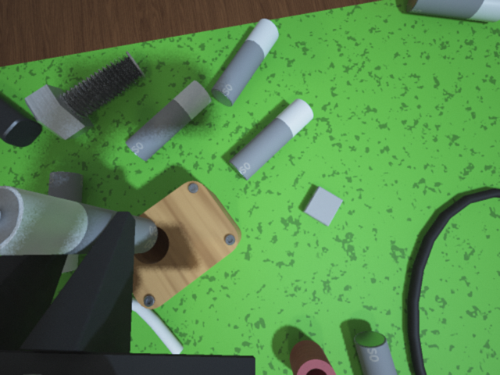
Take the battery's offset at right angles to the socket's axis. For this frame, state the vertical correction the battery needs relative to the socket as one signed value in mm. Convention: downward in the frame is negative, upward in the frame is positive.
-5.5 mm

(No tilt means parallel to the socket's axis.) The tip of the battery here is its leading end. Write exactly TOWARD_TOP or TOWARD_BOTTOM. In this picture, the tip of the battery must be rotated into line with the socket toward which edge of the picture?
TOWARD_TOP

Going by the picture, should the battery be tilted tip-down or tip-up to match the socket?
tip-up

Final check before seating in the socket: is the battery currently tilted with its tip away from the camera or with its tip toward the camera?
It is tilted with its tip 7° toward the camera.

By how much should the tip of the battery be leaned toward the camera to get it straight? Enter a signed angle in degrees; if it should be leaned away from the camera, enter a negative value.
-7°

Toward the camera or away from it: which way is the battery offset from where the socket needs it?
Away
